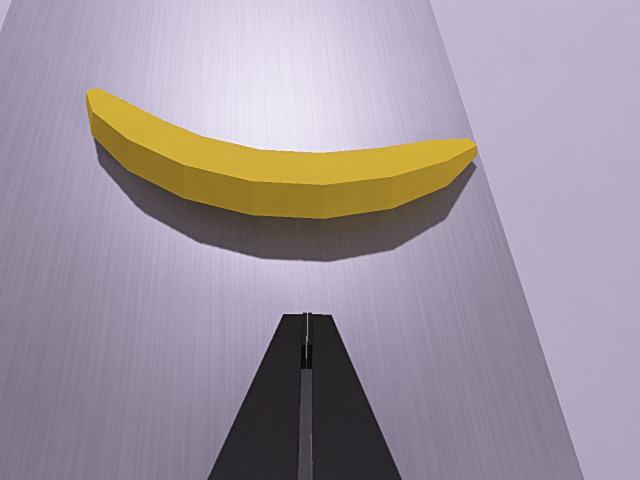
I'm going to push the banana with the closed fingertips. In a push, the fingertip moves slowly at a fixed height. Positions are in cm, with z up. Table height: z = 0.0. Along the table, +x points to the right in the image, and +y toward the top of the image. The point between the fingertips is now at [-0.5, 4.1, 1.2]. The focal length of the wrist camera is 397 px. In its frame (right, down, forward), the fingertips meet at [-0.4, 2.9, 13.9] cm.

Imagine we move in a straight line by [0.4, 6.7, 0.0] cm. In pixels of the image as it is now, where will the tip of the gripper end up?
[318, 166]

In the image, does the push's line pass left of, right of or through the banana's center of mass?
Right of it

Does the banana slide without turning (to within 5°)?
No.

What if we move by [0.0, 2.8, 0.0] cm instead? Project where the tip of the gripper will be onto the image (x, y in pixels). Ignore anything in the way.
[308, 250]

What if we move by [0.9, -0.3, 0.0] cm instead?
[333, 333]

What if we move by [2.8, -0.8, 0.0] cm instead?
[389, 347]

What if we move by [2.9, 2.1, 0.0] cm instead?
[386, 269]

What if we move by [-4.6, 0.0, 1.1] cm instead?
[162, 315]

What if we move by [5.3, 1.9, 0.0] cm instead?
[450, 275]
